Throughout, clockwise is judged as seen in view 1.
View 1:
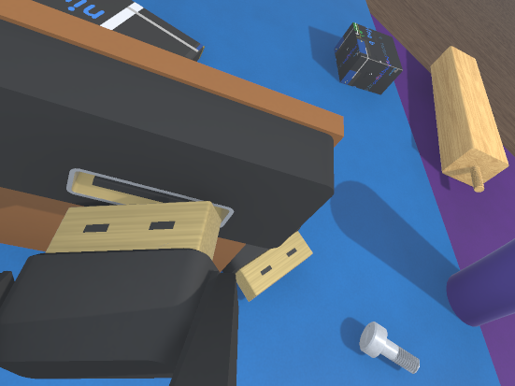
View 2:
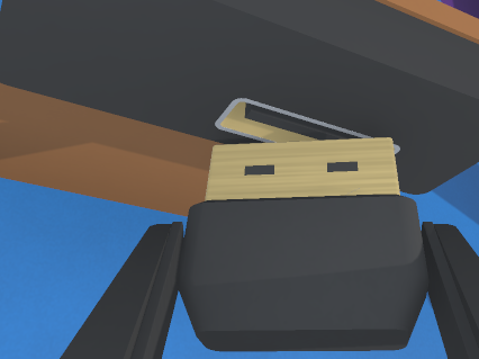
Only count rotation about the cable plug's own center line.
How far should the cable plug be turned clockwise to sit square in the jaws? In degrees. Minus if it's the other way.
7

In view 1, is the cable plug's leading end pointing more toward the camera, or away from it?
away

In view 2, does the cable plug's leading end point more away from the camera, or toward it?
away

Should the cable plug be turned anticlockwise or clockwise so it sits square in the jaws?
clockwise
